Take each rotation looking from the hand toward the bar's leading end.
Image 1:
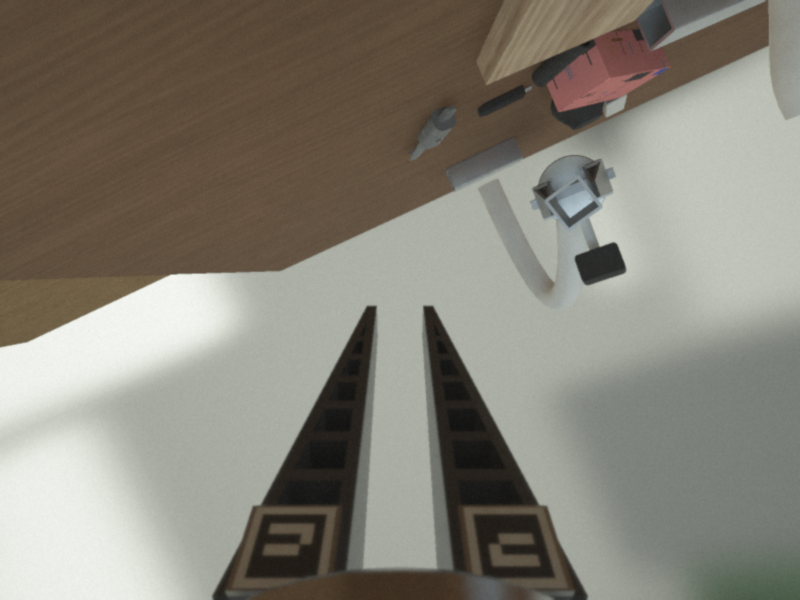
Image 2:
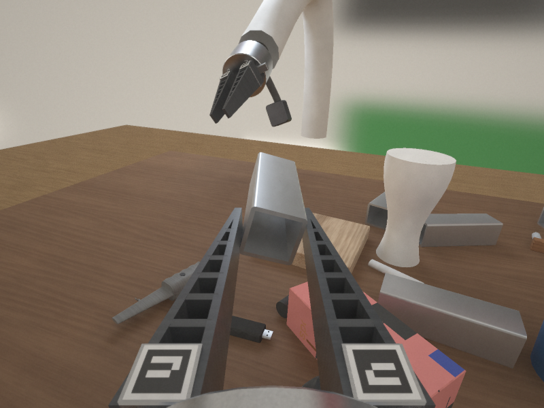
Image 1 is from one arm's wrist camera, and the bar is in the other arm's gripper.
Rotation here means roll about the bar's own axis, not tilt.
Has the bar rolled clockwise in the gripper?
yes
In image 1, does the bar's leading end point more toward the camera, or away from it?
toward
